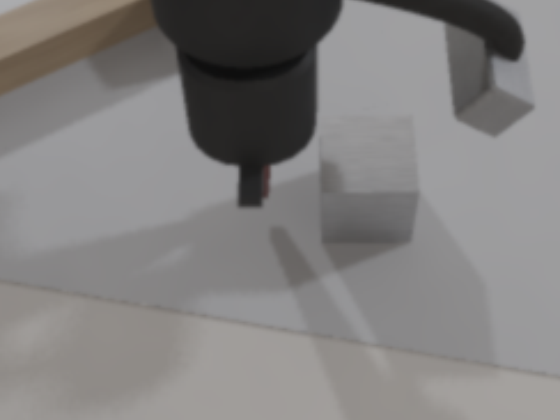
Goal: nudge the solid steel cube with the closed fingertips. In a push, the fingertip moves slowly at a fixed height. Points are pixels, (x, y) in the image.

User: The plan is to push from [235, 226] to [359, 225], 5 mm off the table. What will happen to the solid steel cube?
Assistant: It slides, and turns counterclockwise by about 20° (seen from above).

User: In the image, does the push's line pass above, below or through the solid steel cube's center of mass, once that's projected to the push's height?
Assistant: Below it

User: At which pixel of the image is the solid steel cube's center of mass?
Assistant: [366, 180]

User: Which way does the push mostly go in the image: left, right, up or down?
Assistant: right
